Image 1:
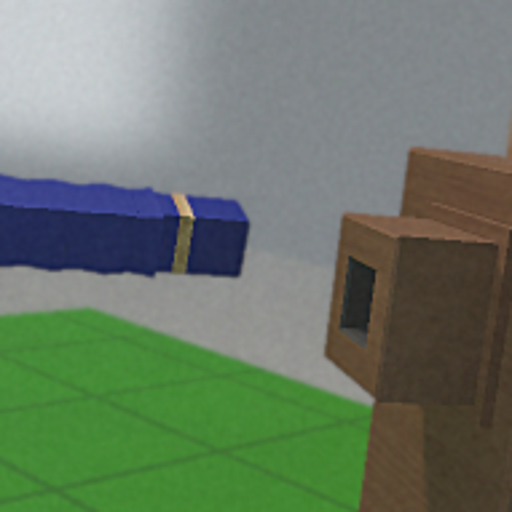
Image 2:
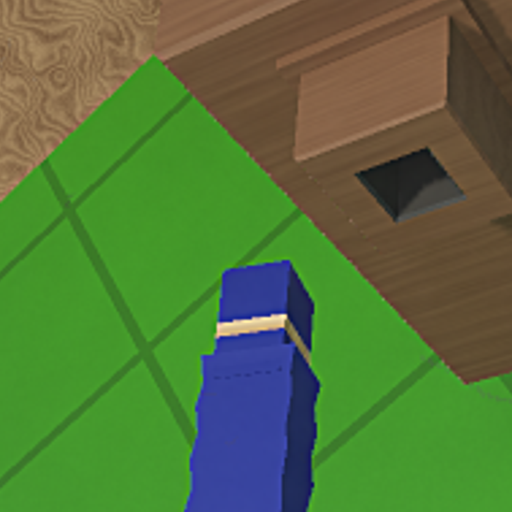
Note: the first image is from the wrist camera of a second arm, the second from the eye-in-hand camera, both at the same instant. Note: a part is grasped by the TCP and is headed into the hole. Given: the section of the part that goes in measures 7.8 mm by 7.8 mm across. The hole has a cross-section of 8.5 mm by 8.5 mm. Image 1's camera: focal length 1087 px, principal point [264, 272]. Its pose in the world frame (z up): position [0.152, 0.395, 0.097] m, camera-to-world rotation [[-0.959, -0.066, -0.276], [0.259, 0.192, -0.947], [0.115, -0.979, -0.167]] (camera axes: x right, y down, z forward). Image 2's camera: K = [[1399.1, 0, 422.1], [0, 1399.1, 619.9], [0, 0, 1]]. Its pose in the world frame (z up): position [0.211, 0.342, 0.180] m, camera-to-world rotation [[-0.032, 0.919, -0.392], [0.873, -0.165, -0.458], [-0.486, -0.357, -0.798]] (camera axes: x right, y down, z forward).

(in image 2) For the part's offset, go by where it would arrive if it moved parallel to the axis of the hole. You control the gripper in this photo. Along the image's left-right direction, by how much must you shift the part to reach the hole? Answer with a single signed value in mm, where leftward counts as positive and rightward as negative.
-14.9 mm

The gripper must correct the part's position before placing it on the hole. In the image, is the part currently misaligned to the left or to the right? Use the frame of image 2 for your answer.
To the left

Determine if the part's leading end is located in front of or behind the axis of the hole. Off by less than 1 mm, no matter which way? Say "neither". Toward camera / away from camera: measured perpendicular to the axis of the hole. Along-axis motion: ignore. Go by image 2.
behind

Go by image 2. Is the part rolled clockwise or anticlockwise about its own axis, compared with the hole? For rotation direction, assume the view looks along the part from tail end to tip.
clockwise

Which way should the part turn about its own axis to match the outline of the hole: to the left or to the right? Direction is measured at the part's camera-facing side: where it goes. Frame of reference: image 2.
left
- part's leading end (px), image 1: [239, 238]
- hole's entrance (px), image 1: [356, 301]
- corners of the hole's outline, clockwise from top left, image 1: [349, 259], [374, 273], [364, 345], [340, 327]
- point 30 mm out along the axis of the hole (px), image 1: [102, 285]
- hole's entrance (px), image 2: [411, 186]
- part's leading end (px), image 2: [269, 284]
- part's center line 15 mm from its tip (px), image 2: [259, 401]
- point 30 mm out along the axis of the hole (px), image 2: [401, 419]
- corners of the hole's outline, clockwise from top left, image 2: [358, 175], [426, 150], [462, 197], [397, 220]
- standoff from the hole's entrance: 11.0 mm
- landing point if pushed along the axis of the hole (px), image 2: [276, 205]
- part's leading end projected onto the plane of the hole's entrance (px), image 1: [321, 244]
